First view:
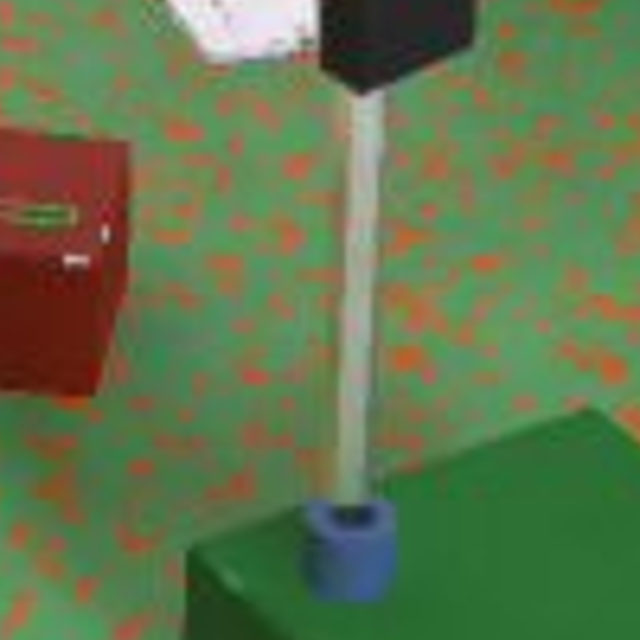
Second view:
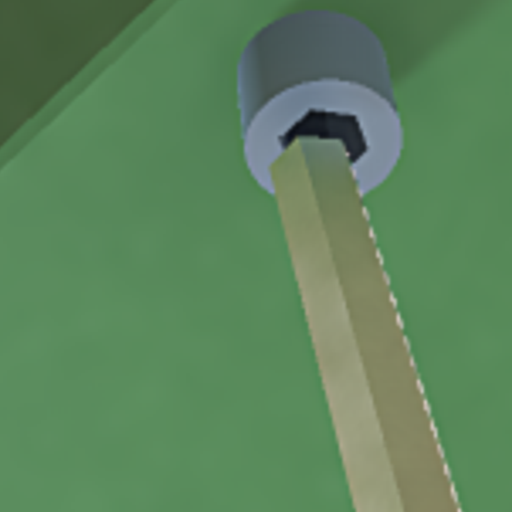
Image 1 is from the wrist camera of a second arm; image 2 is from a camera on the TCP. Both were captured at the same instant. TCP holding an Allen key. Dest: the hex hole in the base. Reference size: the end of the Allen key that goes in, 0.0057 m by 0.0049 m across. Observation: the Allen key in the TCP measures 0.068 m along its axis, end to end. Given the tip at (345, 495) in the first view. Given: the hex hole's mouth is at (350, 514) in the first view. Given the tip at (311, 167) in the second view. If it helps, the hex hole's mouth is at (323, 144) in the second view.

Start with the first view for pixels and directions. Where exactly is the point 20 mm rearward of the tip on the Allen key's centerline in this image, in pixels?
(353, 322)
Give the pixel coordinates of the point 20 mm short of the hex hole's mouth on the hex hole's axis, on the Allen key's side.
(367, 352)
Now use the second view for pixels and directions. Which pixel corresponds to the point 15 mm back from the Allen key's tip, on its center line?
(354, 320)
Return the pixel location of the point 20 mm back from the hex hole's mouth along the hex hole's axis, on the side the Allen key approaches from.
(360, 364)
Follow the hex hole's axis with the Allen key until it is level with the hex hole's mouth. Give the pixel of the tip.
(306, 137)
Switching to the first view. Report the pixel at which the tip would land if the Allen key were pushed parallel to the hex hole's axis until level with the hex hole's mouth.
(343, 519)
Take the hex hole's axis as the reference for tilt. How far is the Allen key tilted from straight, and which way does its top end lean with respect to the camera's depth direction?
4 degrees, top end away from the camera
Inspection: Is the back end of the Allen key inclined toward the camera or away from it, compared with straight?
The back end is inclined 4° away from the camera.
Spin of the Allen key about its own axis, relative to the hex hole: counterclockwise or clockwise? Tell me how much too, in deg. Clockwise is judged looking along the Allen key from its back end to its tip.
1° counterclockwise
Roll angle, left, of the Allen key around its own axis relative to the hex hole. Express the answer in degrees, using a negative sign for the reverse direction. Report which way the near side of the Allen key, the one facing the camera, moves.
-1
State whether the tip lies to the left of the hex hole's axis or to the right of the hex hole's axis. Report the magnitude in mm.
1 mm left
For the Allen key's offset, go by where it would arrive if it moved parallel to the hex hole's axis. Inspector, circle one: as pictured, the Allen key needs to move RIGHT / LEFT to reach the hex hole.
Right
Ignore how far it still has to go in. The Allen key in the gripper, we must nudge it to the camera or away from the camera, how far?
Away from the camera, 1 mm.
